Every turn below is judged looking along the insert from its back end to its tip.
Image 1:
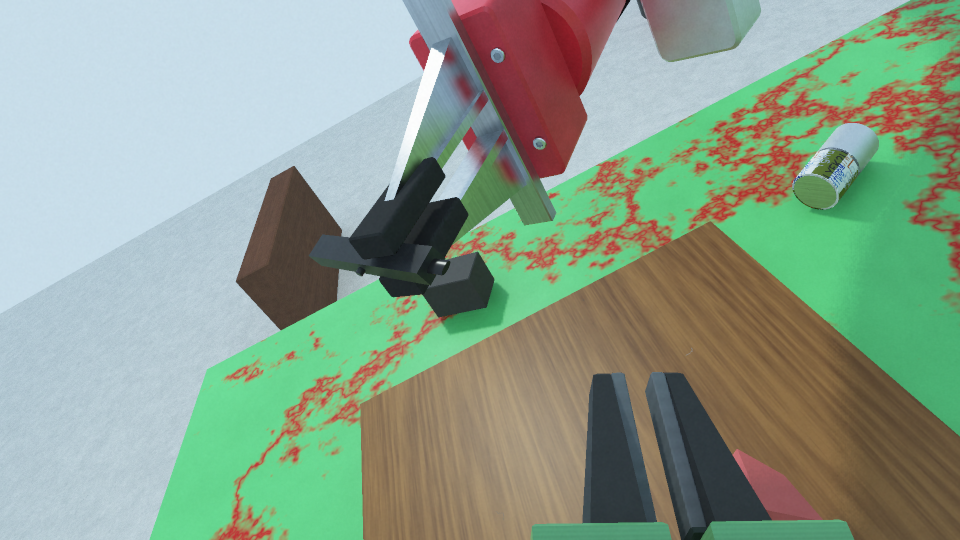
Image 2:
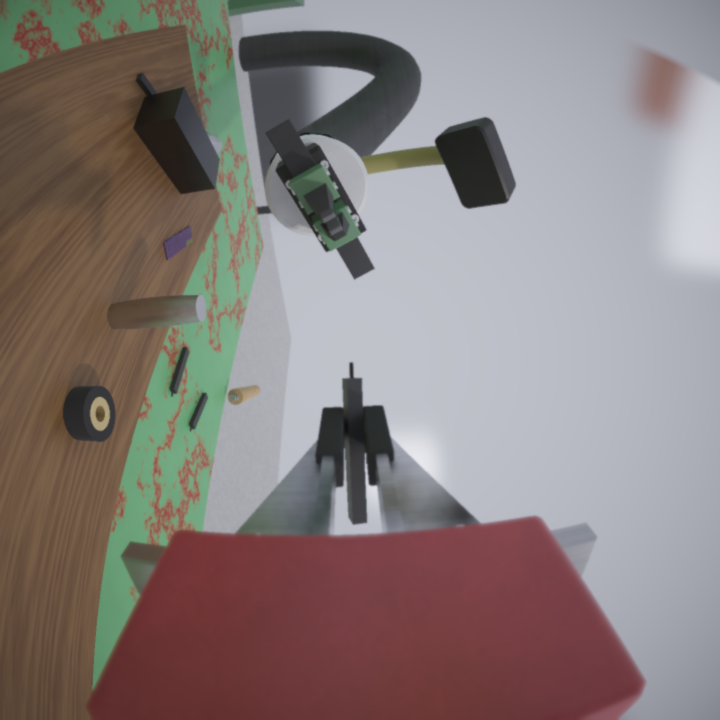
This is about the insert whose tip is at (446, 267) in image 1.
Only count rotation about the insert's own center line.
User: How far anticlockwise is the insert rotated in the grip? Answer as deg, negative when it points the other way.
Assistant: -13
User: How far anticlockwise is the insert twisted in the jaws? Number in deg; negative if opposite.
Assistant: -13
